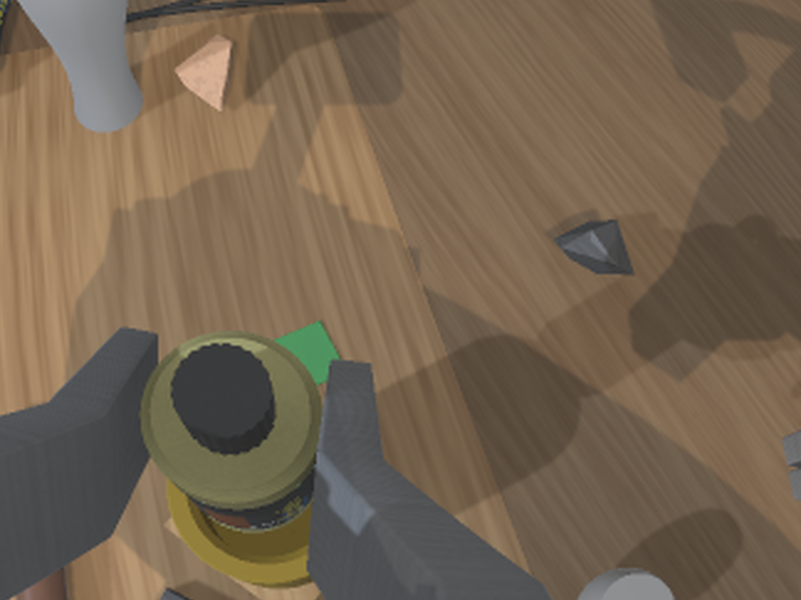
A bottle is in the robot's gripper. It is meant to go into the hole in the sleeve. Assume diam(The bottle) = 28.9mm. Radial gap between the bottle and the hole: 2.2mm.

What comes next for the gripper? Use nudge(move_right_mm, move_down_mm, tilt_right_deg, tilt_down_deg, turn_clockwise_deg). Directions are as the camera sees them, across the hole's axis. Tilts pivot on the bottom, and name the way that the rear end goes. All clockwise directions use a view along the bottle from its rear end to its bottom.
nudge(1.5, 1.4, 0, 0, 0)
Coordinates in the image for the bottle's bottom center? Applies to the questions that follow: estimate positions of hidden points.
(253, 468)
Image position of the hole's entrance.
(265, 488)
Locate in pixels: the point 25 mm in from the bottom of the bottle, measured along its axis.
(242, 444)
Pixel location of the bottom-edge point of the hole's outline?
(261, 555)
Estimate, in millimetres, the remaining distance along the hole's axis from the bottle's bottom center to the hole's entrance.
Can't tell exactly from nearly end-on: about 9 to 29 mm. A side view would settle it.
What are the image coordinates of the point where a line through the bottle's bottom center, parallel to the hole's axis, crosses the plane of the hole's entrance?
(259, 482)
